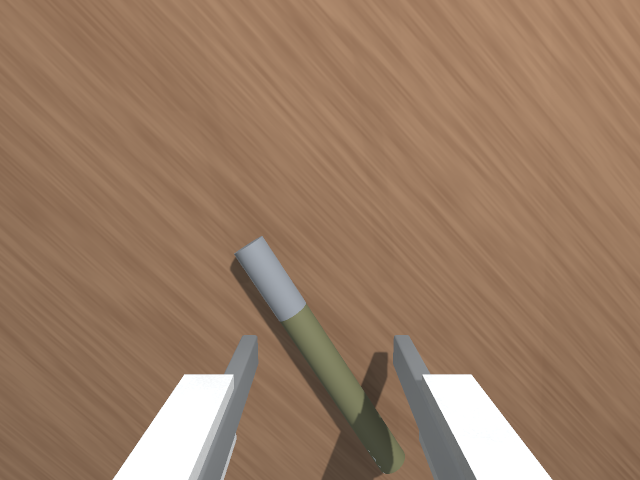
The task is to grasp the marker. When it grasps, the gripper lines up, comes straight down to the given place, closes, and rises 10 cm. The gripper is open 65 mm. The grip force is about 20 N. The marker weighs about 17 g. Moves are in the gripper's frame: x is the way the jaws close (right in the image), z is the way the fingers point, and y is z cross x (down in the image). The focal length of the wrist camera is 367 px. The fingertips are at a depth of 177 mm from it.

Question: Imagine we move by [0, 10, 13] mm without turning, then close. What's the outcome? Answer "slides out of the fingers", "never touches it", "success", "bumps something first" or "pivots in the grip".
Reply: success
